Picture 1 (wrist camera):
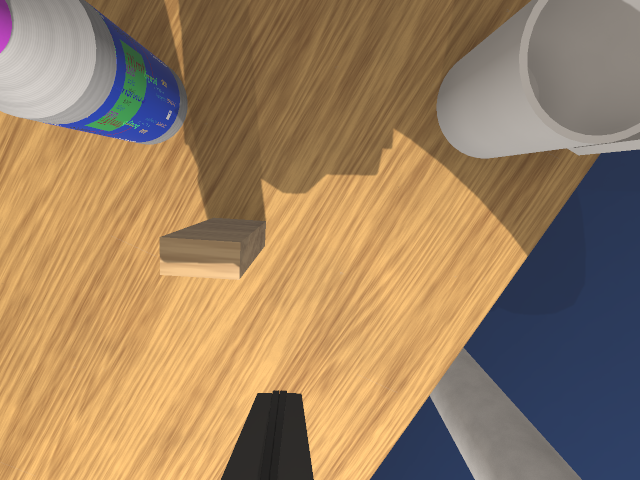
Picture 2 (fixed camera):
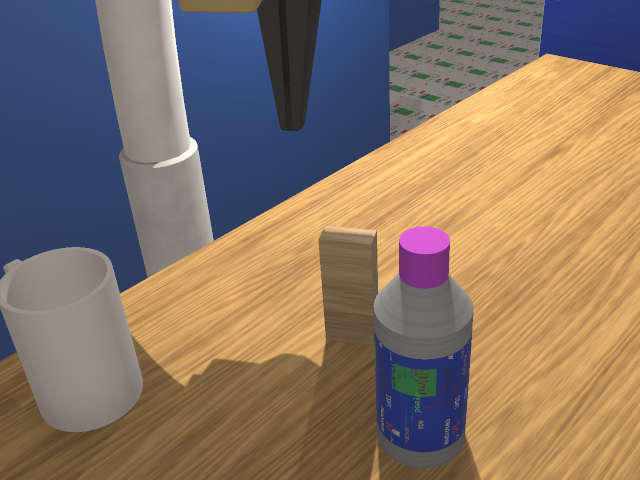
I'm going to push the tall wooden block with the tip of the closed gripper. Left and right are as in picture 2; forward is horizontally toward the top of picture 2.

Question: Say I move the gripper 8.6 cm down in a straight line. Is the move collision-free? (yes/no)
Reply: yes
